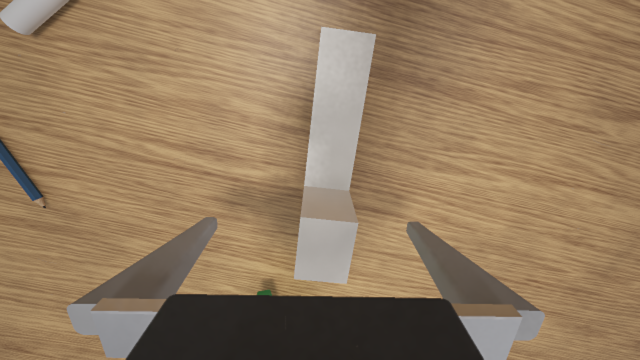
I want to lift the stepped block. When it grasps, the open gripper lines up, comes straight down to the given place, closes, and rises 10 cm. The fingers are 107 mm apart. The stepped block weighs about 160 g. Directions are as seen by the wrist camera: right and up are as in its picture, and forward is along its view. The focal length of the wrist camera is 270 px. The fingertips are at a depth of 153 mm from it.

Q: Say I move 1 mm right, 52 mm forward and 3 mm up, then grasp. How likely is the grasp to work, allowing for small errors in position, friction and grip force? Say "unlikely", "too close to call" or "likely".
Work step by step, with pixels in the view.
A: Open fingertips: (244, 207) and (385, 210)
Their height above the table: 36 mm
Way in: clear.
The fingers overlap it by 31 mm from their tips.
Width at the pads: 38 mm
Once gripped, the pads press on it about 5° from head-on.
Weight: about 160 g
Center of mass: (327, 192), 9 mm horizontally from the middle of where it's gripped
The pads can hold that.
Answer: likely
